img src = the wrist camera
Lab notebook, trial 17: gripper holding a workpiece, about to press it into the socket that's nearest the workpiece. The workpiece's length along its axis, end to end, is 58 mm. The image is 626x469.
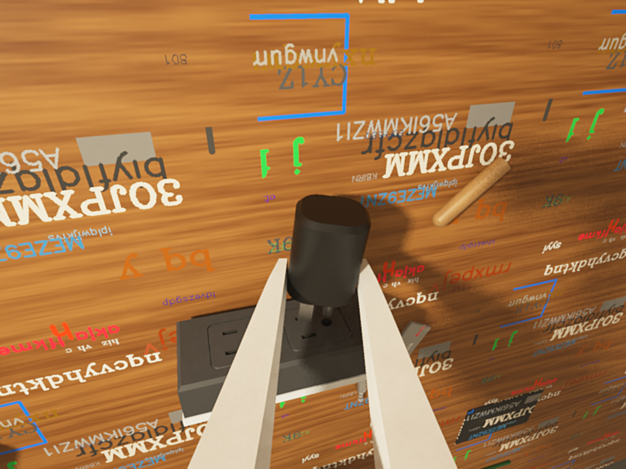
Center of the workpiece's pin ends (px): (315, 312)
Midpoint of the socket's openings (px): (315, 324)
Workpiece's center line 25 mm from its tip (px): (322, 272)
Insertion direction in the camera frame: [-0.03, 0.84, 0.54]
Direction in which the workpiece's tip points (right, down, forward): [-0.14, 0.82, 0.55]
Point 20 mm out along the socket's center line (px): (316, 293)
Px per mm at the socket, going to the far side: 1.4
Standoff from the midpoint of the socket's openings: 7 mm
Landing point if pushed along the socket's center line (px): (314, 323)

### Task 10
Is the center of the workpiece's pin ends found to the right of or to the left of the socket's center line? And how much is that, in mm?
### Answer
0 mm

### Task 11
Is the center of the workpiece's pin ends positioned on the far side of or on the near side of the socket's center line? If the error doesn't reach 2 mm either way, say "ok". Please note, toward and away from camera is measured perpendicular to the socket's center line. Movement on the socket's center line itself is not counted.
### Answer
ok

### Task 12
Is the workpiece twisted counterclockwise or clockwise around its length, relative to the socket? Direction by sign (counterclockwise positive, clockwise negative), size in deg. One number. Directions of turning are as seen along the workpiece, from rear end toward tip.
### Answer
-18

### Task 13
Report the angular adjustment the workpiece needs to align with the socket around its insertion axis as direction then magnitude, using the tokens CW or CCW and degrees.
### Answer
CCW 18

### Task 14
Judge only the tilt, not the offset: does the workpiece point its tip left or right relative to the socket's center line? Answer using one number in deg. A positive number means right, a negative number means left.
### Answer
-7

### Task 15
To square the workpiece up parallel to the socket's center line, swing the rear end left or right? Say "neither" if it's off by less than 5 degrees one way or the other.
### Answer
Left
